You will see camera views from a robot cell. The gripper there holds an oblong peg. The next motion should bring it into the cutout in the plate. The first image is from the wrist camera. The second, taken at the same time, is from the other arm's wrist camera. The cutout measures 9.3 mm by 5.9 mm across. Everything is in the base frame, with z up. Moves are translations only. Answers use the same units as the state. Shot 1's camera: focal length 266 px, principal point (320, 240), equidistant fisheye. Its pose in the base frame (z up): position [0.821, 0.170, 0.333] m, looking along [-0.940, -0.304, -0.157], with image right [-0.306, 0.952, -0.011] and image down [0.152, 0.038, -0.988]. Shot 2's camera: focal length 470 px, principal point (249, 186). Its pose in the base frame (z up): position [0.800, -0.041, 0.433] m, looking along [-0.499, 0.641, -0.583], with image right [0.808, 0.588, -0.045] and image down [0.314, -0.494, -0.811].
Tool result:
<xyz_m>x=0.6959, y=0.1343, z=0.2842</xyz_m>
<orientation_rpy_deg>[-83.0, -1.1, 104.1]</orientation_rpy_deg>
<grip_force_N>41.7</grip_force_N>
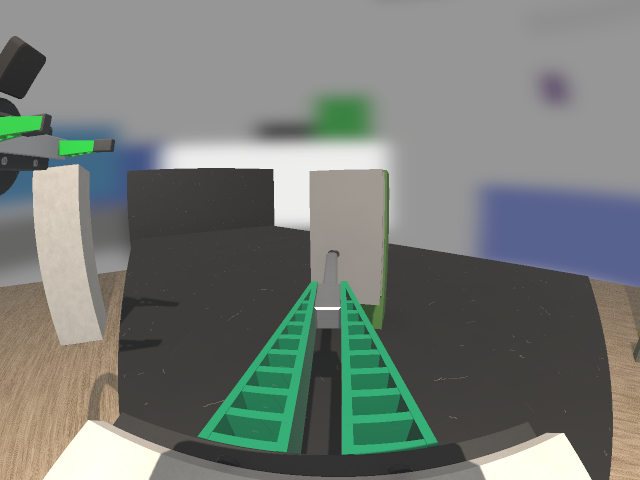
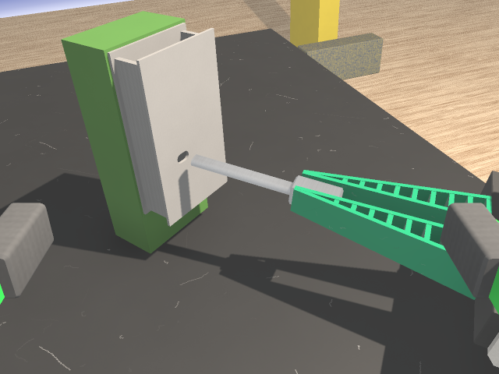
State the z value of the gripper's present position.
0.2842 m
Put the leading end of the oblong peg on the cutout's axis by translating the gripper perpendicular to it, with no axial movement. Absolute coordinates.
x=0.6959, y=0.1337, z=0.2838
